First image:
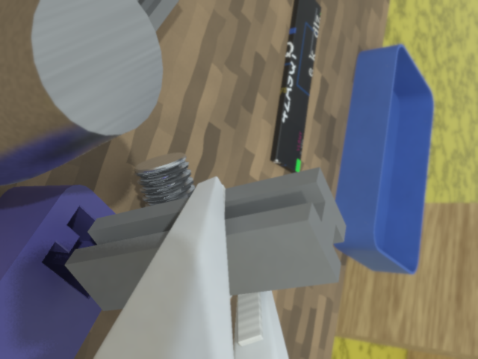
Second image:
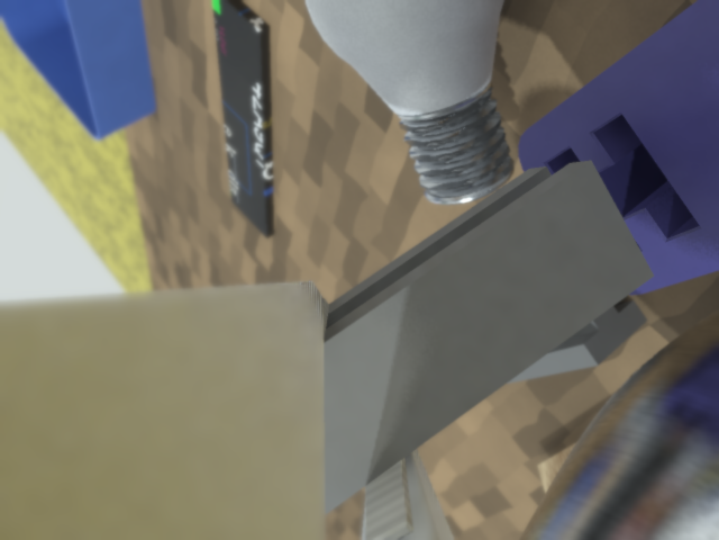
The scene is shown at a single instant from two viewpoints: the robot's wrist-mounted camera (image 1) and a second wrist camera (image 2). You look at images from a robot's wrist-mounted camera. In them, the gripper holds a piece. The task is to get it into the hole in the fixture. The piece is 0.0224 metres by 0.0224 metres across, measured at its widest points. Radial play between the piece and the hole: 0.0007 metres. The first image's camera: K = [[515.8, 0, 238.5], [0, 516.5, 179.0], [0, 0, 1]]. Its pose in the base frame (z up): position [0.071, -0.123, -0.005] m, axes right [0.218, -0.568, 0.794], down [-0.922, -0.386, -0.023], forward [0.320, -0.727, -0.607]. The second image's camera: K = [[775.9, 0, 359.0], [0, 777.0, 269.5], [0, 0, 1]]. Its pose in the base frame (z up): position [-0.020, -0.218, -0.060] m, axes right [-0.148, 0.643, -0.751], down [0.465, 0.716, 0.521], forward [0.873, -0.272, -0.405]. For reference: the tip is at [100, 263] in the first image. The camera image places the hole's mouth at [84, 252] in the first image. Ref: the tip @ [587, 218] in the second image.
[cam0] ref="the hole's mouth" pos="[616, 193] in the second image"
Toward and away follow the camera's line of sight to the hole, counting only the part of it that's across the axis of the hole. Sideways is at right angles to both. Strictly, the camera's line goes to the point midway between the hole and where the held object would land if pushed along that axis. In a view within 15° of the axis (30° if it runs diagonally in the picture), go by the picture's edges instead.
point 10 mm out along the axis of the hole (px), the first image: [101, 254]
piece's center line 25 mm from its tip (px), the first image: [158, 253]
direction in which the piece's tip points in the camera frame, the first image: [-0.87, 0.21, 0.45]
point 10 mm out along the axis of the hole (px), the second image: [582, 219]
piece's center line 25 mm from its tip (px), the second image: [476, 297]
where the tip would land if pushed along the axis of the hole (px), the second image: [629, 186]
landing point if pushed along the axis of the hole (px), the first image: [78, 261]

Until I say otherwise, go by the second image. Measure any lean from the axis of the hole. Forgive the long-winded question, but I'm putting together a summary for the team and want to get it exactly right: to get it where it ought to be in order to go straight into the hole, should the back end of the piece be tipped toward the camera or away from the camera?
Toward

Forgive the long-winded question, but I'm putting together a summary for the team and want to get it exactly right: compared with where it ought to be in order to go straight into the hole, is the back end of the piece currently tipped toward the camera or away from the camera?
Away

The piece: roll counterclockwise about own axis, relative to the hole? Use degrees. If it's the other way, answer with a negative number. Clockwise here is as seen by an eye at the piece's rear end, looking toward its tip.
-11

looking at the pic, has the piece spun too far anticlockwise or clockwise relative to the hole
clockwise

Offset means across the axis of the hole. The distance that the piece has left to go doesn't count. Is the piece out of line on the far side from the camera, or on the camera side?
On the camera side, 3.7 mm.

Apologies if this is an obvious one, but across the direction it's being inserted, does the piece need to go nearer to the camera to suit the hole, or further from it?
further
